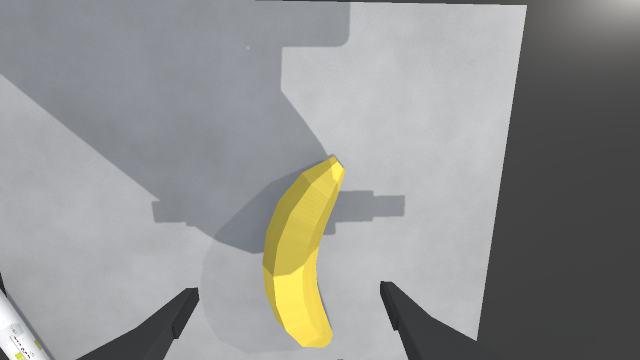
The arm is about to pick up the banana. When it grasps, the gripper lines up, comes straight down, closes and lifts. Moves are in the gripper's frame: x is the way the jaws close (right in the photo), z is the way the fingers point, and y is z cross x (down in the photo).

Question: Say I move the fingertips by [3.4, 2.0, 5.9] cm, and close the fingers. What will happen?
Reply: A finger hits the banana on the way in.

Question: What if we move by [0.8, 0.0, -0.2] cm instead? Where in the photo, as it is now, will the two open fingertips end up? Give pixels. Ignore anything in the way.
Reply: [215, 295] and [398, 289]
